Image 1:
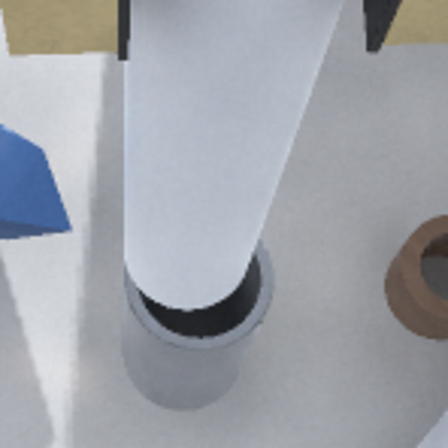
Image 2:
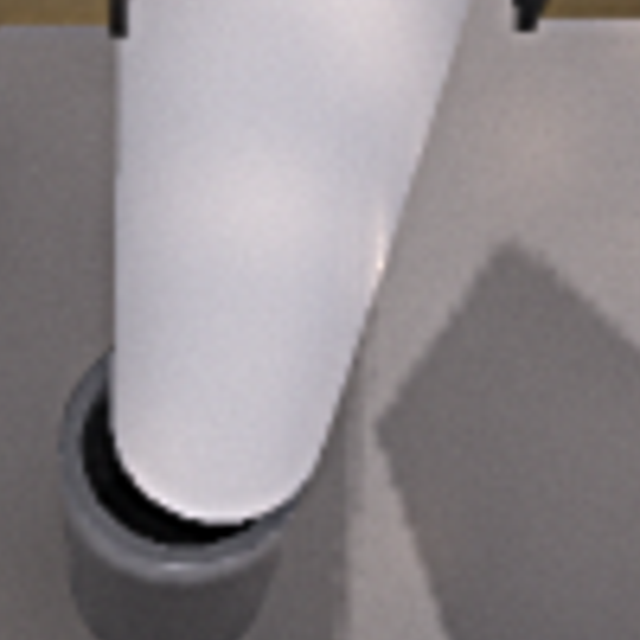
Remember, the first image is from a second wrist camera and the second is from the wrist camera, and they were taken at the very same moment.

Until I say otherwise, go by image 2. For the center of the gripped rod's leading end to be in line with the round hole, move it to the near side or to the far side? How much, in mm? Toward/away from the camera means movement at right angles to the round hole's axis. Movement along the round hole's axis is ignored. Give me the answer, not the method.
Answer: Far side, 0.6 mm
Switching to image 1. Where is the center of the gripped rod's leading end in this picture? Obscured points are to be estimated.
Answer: [186, 251]
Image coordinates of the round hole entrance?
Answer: [199, 277]
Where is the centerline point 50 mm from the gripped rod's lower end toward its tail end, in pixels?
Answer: [208, 128]
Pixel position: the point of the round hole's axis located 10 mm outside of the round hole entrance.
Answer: [203, 259]
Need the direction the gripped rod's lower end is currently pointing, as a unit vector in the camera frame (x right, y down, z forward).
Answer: [0.04, 0.23, 0.97]
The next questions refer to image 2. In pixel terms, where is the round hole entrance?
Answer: [184, 445]
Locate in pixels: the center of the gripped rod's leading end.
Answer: [217, 425]
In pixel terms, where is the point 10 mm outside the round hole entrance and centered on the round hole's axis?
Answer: [188, 414]
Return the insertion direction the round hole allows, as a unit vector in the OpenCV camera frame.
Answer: [0.04, 0.27, 0.96]
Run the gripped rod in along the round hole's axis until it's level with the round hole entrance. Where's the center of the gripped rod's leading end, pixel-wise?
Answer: [212, 456]
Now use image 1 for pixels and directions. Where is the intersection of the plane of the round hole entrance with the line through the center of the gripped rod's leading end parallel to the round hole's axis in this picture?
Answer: [182, 271]
